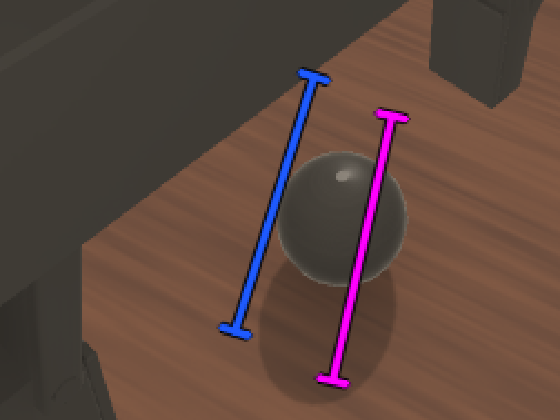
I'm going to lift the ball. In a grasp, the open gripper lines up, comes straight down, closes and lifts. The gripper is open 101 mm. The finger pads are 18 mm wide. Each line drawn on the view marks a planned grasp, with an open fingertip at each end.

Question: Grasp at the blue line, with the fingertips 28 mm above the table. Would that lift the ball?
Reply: No.
